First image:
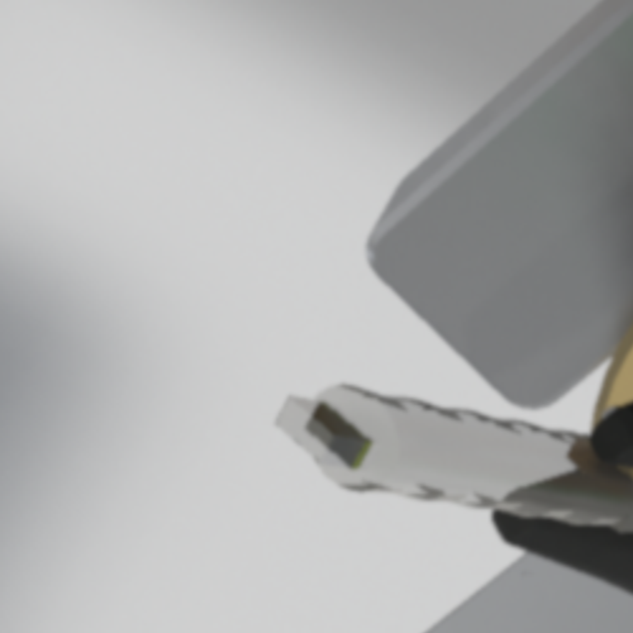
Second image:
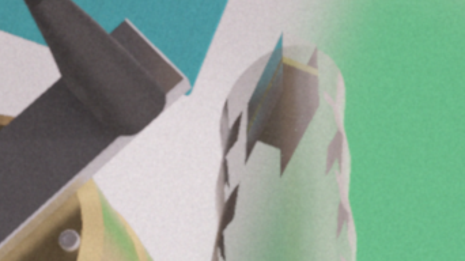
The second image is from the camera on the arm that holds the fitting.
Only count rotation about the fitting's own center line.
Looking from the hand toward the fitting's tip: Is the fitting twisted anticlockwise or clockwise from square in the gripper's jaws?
Clockwise
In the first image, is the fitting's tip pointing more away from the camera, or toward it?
Toward
